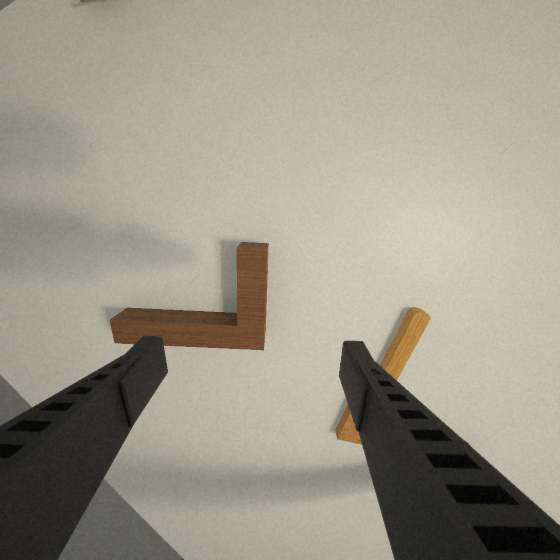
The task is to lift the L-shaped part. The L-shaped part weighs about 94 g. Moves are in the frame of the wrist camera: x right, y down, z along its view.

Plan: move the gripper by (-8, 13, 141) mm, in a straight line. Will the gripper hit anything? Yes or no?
Yes

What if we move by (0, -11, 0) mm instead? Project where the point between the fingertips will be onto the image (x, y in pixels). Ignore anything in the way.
(253, 328)

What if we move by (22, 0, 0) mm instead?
(308, 356)

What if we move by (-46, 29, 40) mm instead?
(180, 385)

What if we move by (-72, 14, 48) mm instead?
(143, 353)
